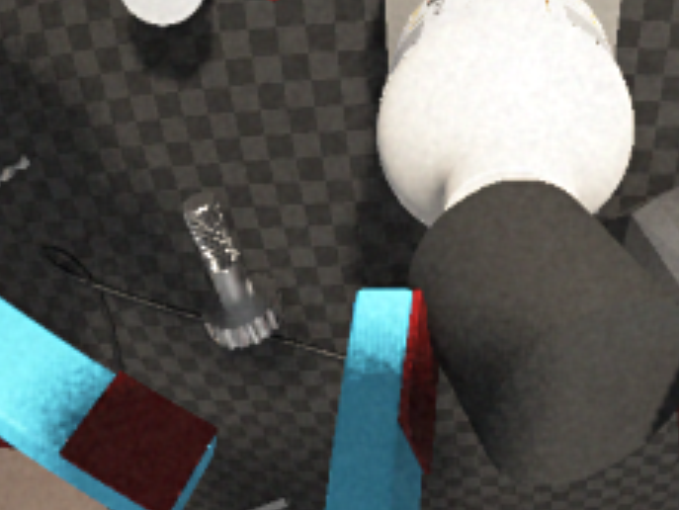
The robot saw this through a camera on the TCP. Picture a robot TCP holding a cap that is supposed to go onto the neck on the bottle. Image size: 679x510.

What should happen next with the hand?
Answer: Swing the cap's rear end 20° to the left, pivoting on its leading end. Shift the cap 2 mm to the right and 10 mm further from the camera. Then push it straight on.

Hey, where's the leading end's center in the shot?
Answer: (503, 267)

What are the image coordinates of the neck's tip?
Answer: (511, 227)

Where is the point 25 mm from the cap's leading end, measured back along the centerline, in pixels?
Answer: (590, 389)

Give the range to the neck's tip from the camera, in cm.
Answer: 12.1 cm

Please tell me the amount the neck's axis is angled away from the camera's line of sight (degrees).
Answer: 36°

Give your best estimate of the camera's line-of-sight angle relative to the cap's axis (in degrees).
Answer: 42°

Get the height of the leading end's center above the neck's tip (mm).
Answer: 23 mm

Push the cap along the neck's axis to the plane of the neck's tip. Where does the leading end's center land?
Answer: (498, 178)

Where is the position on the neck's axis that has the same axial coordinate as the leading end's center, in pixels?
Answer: (519, 320)
